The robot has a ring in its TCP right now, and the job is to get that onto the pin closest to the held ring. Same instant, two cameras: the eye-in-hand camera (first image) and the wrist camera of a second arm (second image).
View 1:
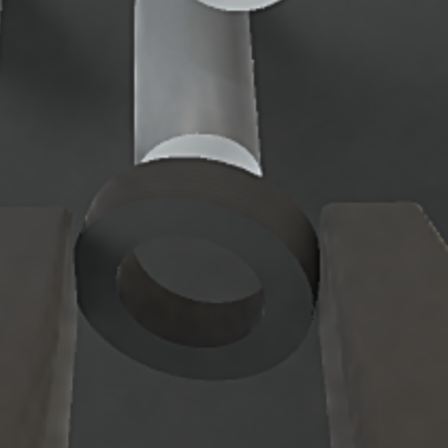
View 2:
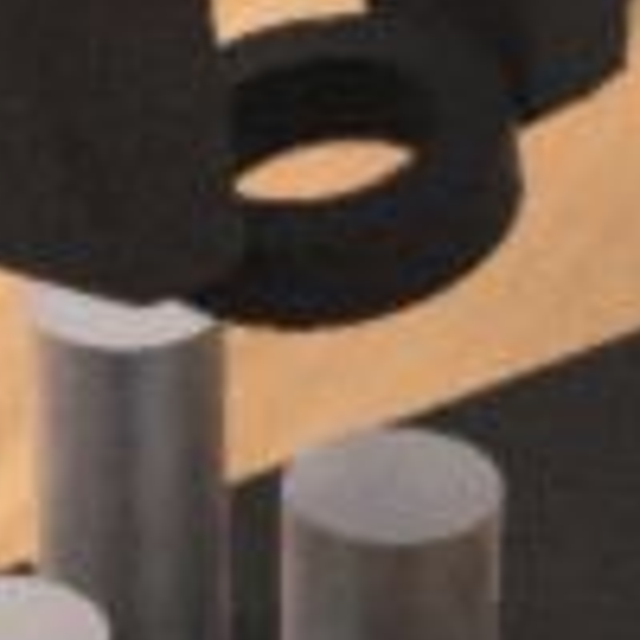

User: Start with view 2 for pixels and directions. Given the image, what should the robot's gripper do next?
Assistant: Swing the ring's rear end 9° right and 9° farther from the camera, pivoting on its leading end. Move the ring 3 mm right and 3 mm closer to the camera. Then slide it straight on.
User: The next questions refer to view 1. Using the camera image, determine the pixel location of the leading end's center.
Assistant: (203, 248)
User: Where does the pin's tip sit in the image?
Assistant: (198, 183)
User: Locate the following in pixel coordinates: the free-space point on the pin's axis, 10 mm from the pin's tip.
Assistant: (202, 274)
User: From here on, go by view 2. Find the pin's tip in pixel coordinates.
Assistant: (392, 484)
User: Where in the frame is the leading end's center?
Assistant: (330, 213)
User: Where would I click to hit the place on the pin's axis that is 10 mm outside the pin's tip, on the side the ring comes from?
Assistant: (398, 284)
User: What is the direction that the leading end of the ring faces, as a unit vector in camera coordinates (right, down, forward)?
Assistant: [0.18, 0.76, 0.63]
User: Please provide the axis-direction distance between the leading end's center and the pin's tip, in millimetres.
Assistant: 12
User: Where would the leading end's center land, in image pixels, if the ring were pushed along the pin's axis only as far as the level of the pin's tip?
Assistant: (326, 447)
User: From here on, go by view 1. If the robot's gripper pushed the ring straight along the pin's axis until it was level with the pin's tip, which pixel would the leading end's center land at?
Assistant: (199, 140)
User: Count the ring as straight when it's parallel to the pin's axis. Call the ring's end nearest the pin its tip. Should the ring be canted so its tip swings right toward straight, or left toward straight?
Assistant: Left
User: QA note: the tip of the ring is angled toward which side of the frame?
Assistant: Right
